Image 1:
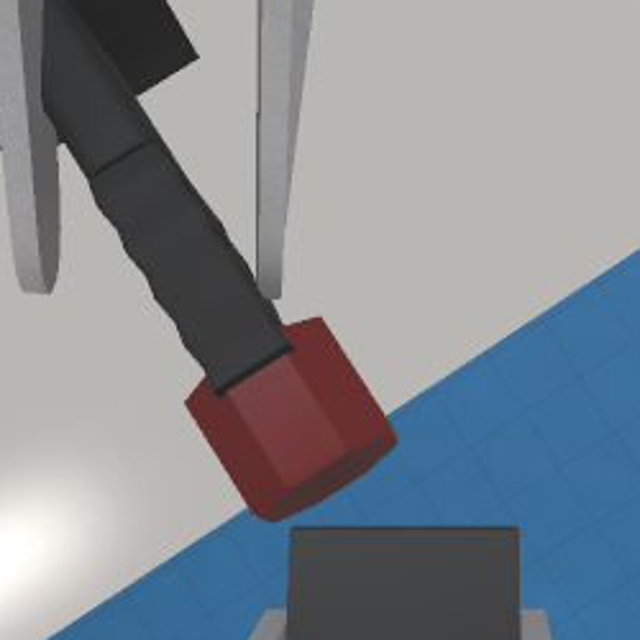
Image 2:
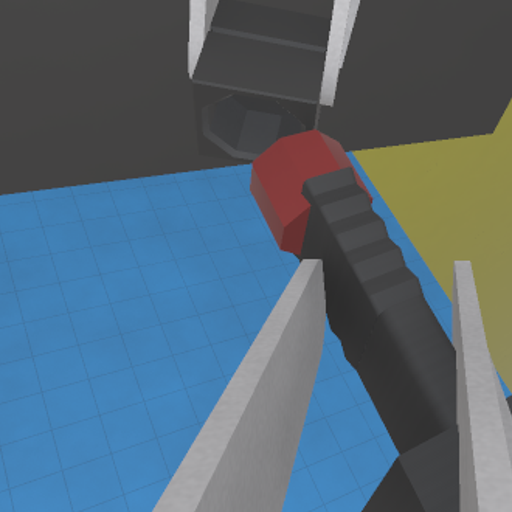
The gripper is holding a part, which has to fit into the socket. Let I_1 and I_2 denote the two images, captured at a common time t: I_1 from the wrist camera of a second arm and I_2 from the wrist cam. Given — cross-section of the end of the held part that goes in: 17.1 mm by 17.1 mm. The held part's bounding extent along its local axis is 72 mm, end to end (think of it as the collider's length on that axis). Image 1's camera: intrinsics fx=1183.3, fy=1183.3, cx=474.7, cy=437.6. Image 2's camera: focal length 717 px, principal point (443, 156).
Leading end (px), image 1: (331, 479)
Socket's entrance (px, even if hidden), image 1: (410, 540)
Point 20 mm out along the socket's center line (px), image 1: (412, 359)
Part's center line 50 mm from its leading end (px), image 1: (99, 112)
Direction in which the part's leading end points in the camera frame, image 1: [0.54, 0.83, -0.14]
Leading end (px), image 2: (293, 162)
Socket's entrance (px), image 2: (253, 130)
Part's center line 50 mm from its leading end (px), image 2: (424, 400)
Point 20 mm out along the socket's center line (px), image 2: (230, 218)
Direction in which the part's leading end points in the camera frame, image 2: [-0.50, -0.74, 0.45]
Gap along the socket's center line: 6 mm
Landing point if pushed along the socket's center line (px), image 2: (298, 135)
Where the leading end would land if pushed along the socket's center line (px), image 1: (330, 539)
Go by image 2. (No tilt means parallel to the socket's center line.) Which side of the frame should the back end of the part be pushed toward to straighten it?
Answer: Left
